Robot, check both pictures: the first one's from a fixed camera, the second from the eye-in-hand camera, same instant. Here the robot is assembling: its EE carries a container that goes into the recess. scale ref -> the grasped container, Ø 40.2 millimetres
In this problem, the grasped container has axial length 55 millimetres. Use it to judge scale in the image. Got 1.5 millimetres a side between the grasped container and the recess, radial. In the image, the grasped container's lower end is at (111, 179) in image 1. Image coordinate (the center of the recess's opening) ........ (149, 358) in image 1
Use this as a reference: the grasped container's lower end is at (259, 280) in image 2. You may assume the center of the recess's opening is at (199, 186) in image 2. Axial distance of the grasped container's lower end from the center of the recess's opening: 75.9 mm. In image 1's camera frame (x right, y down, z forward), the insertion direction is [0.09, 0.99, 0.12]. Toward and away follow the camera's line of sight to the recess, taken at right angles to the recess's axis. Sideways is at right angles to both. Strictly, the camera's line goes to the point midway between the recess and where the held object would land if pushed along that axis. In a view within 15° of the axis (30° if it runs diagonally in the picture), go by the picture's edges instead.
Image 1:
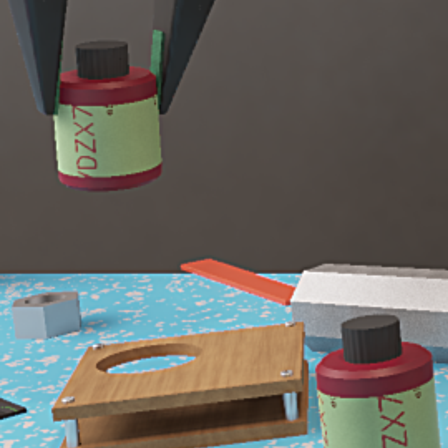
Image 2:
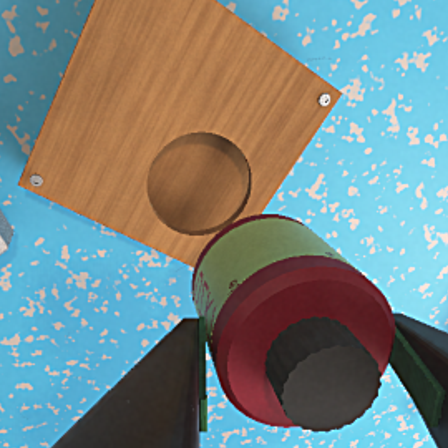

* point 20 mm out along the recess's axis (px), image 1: (144, 310)
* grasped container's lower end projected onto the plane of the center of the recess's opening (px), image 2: (215, 188)
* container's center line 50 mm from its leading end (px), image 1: (102, 58)
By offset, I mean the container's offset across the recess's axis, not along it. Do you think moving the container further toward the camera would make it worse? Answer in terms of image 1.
Yes
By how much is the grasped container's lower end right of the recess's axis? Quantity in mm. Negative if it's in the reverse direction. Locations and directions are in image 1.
-6.6
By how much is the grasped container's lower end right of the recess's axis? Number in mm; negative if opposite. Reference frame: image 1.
-6.6
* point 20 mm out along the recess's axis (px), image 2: (207, 205)
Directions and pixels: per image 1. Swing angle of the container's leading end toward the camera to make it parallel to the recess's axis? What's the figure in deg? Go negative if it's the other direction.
7
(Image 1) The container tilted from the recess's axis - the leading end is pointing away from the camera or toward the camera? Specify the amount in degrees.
away, 7°
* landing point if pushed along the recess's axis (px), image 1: (133, 361)
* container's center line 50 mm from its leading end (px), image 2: (321, 375)
